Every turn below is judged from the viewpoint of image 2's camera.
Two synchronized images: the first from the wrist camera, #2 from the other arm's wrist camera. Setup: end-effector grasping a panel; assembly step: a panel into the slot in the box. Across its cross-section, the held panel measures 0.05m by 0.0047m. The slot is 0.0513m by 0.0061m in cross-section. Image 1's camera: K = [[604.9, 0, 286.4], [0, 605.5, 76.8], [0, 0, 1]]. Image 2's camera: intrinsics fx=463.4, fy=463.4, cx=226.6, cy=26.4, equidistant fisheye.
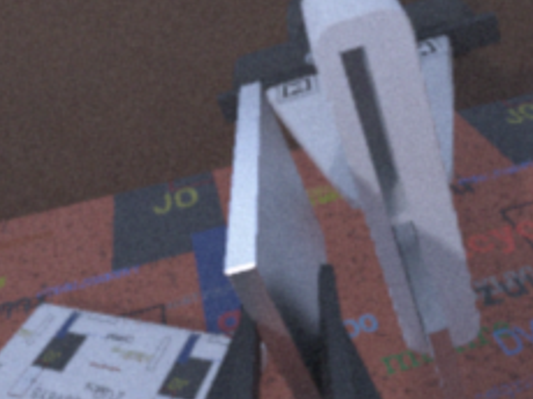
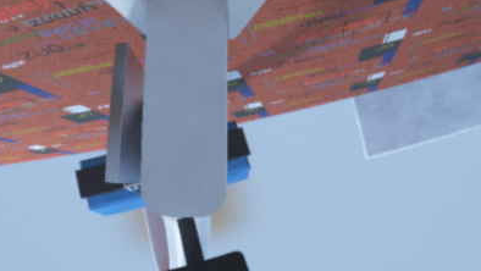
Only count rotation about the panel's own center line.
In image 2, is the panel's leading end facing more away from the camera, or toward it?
toward
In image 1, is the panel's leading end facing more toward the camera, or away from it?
away
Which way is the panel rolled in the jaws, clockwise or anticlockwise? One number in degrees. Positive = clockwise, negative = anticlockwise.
+18
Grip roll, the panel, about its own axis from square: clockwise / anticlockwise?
clockwise
